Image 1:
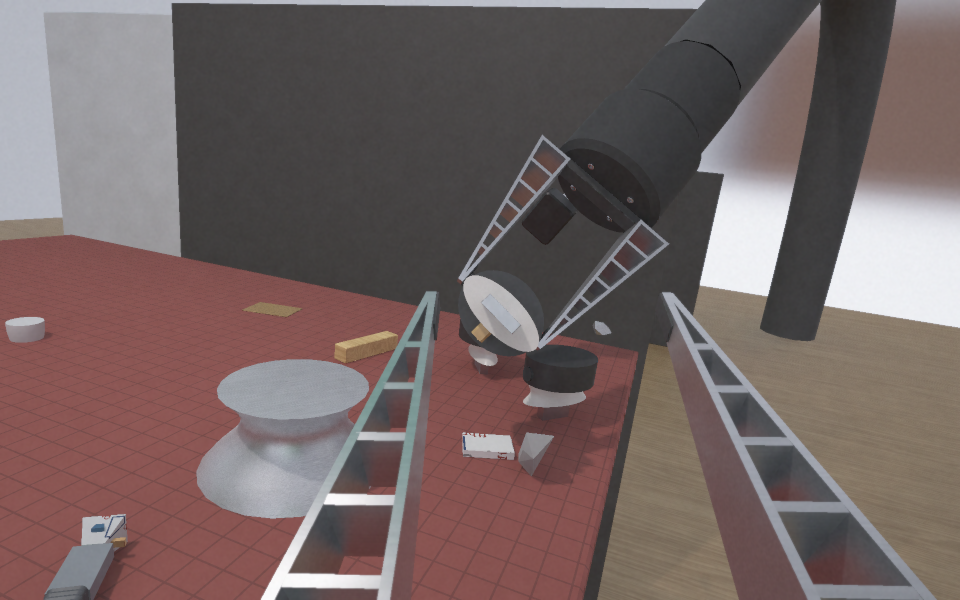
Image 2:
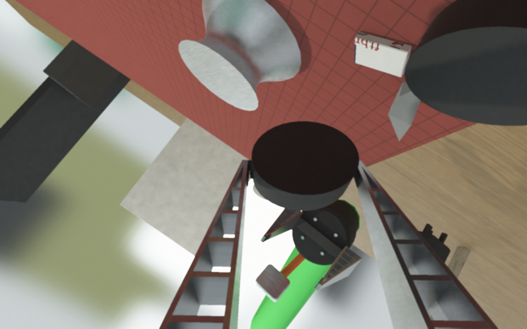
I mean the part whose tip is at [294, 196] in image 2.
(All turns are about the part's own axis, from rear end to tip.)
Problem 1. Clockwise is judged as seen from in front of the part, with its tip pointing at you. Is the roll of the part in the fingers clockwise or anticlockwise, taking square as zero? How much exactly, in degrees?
4.5 deg clockwise
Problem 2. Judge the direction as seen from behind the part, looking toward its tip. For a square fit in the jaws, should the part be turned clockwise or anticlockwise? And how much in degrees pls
4.5 deg clockwise
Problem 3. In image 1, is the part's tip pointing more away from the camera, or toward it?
Toward
